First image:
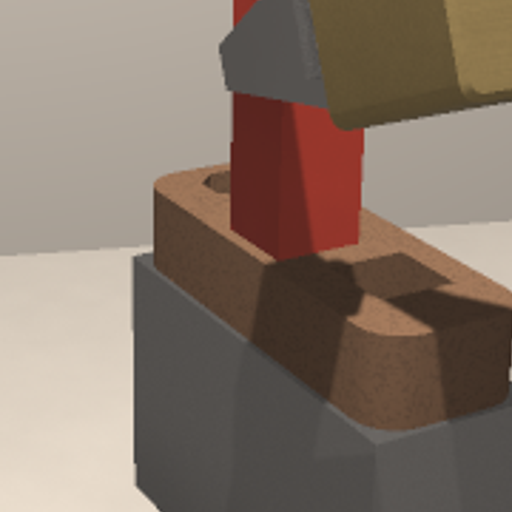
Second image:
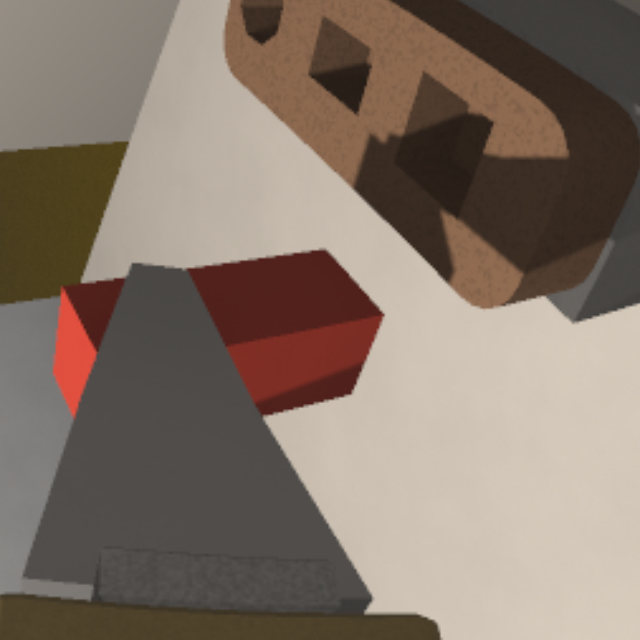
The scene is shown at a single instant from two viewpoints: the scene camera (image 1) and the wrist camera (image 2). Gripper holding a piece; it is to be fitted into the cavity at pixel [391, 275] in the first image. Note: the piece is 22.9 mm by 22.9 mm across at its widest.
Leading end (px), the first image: [293, 236]
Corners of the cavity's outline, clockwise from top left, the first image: [329, 267], [401, 251], [455, 282], [380, 300]
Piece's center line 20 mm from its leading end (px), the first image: [296, 159]
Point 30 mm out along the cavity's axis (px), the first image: [398, 169]
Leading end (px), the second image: [339, 321]
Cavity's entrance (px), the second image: [440, 143]
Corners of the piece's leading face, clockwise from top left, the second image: [325, 248], [384, 314], [351, 394], [299, 327]
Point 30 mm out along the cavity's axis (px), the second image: [331, 151]
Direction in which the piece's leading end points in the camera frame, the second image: [0.91, -0.12, 0.39]
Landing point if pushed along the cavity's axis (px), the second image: [413, 306]
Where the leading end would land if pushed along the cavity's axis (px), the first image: [290, 317]

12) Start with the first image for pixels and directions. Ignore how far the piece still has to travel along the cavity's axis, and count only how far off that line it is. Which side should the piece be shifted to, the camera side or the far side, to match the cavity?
The far side, 29.5 mm.

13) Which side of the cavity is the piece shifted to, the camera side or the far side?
The camera side, 29.5 mm.

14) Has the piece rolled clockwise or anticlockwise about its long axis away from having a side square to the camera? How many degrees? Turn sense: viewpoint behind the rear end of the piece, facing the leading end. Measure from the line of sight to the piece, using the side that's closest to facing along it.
33° anticlockwise

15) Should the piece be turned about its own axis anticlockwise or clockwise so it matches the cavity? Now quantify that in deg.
0°

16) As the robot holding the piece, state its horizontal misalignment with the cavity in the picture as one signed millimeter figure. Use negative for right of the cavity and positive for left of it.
+25.4 mm

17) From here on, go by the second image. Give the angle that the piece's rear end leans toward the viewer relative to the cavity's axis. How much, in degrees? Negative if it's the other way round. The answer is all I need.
0
